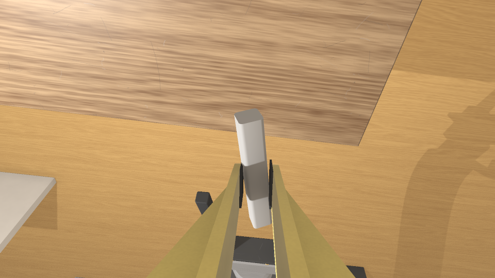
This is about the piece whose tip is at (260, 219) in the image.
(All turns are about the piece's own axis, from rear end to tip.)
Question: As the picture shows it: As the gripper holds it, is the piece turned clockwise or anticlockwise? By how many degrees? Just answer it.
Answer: anticlockwise, 19.1°

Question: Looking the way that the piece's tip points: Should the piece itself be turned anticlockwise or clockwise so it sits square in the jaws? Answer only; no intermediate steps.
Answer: clockwise
